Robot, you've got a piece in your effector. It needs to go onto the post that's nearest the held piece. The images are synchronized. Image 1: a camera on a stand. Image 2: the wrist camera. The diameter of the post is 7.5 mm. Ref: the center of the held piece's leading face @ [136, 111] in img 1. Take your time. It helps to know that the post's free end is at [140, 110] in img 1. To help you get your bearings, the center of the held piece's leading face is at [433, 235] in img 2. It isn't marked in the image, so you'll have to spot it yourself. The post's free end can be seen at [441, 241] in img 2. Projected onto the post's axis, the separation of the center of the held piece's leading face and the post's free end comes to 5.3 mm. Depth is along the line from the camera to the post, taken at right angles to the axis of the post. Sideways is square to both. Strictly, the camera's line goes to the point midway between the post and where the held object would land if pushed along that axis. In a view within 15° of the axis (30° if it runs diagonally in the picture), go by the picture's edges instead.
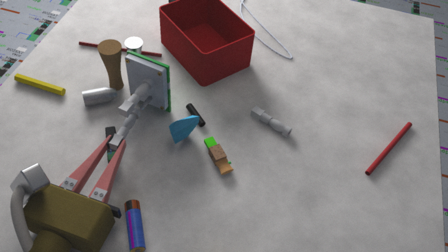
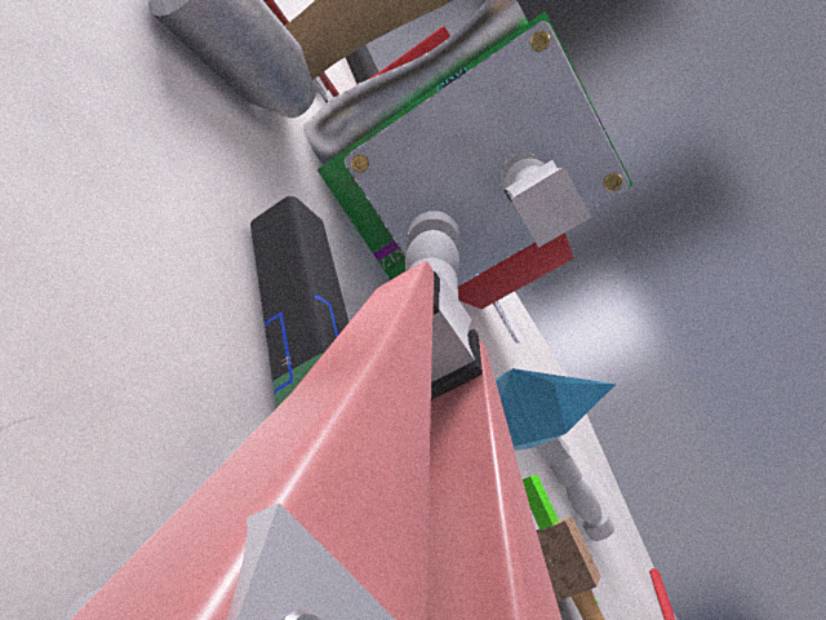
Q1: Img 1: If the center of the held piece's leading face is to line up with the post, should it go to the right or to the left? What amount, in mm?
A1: right, 3.3 mm
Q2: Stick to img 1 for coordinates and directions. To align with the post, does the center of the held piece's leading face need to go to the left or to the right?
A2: right
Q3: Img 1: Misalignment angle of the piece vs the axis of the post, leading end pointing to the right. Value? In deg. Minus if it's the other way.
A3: -7
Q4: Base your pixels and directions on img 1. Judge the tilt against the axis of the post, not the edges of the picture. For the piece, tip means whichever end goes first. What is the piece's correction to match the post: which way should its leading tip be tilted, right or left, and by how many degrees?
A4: Right, 7 degrees
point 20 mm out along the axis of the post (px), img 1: [133, 118]
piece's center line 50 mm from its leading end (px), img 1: [121, 135]
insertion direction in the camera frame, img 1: [0.43, -0.69, 0.59]
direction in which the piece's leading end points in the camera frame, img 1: [0.33, -0.74, 0.58]
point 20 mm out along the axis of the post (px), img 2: [438, 256]
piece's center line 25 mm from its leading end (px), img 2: [432, 264]
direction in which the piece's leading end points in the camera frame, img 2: [0.06, -0.45, 0.89]
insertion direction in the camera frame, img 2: [0.09, -0.35, 0.93]
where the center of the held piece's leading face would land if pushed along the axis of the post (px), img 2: [434, 232]
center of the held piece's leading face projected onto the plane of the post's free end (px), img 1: [138, 109]
